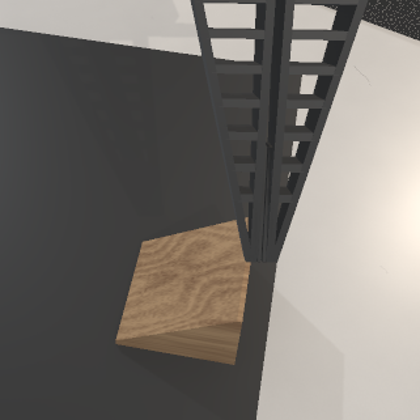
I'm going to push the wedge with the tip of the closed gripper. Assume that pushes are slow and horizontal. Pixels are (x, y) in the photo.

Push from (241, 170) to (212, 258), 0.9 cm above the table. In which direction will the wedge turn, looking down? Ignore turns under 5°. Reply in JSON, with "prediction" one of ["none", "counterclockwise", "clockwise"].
{"prediction": "none"}
